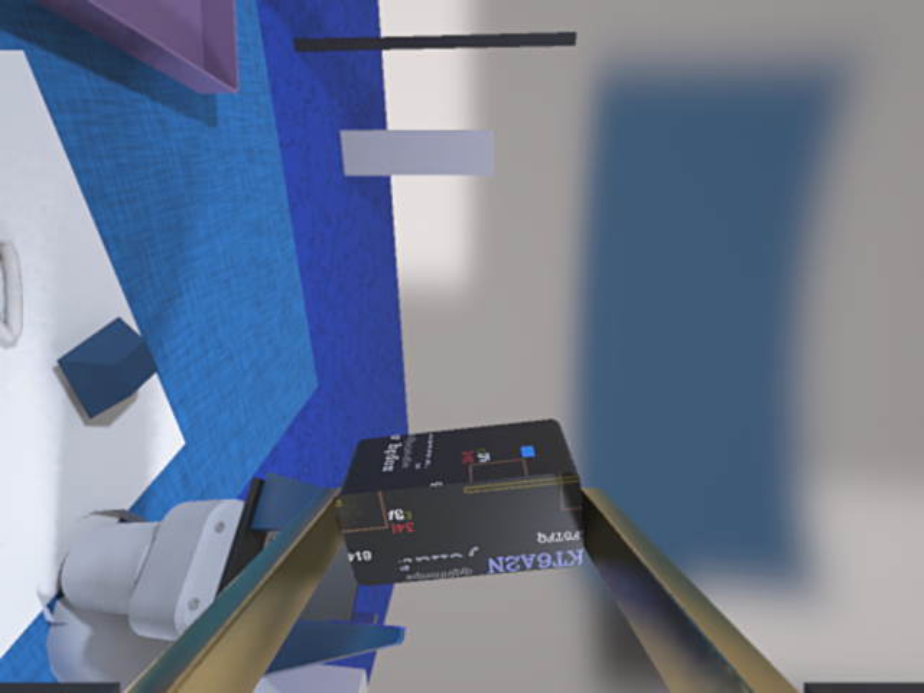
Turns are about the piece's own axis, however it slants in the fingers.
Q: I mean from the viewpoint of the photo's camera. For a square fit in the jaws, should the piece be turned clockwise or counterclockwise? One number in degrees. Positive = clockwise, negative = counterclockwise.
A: 7

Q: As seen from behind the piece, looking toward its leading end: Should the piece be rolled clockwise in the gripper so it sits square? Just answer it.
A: Yes

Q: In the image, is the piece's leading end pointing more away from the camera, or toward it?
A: Away
